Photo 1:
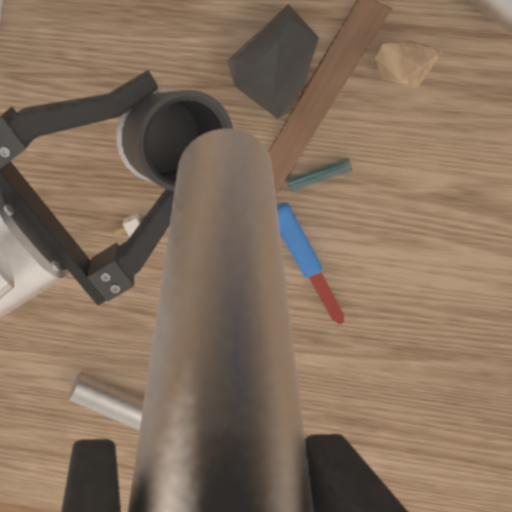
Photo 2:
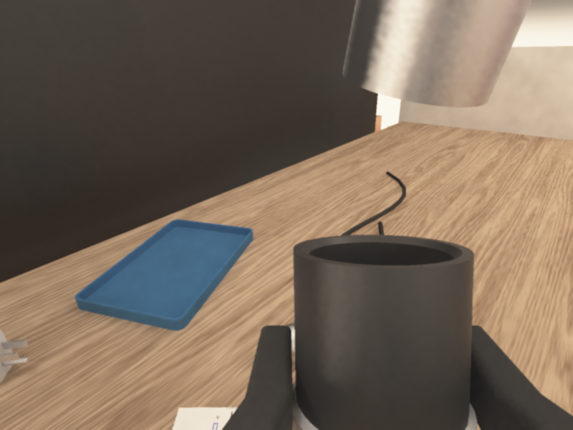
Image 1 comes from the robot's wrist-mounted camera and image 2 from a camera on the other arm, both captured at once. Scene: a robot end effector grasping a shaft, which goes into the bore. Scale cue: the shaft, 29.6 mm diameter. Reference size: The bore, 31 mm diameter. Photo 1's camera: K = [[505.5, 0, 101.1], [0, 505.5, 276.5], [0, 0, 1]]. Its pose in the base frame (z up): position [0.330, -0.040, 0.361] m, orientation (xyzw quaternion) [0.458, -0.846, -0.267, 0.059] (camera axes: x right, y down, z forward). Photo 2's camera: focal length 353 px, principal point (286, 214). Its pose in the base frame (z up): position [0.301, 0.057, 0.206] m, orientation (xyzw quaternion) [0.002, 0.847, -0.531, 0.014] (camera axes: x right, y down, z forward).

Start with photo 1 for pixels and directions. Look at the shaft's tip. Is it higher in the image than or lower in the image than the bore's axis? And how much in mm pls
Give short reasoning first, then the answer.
Tip at (223, 171), bore at (186, 142)
Gap along the axis ≈ 34.9 mm
Pushed straight in, it lands at (190, 160)
Its miss has a component of 15.5 px toward the bottom of the picture
Scale that way ≈ 2.69 px/mm
Offset = 15.5 / 2.69 = 5.8 mm
=> 5.8 mm lower
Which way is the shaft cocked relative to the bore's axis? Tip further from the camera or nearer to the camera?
Further
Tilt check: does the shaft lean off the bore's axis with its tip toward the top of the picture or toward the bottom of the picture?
Up
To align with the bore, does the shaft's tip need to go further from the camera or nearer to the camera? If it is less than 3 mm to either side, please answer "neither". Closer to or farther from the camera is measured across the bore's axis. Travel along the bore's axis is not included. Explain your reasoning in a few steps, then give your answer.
Photo 1: tip at (223, 171), bore at (186, 142)
Photo 2: tip at (412, 83), bore at (377, 247)
Let g be the gap along the axis, d the offset away from photo 1's camera, and s the offset downward in photo 1
s ≈ 5.8 mm
In photo 1 it looks 14.1 mm out along the axis: 0.31 g + 0.95 d - 0.04 s = 14.1
In photo 2 it looks 34.2 mm out along the axis: 0.98 g + 0.15 d - 0.11 s = 34.2
Solving: g = 35.0 mm, d = 3.7 mm
=> Nearer
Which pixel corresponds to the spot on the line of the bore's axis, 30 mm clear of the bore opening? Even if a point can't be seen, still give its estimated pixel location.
(214, 149)
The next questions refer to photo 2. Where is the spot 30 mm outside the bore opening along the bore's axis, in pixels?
(378, 110)
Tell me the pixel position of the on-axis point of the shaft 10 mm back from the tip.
(429, 30)
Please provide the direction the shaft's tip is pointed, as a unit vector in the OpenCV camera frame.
[-0.11, 0.82, 0.56]
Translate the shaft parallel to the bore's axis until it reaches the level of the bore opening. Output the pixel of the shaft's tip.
(410, 248)
